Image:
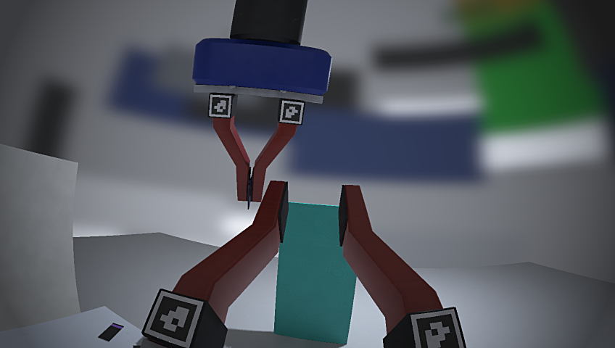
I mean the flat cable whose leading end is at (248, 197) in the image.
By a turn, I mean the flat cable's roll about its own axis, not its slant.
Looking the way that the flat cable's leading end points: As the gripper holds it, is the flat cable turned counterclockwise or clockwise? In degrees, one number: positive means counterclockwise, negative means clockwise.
-1
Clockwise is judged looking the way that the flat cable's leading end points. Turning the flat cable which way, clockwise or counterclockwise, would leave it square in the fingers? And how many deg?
Counterclockwise, 1 deg
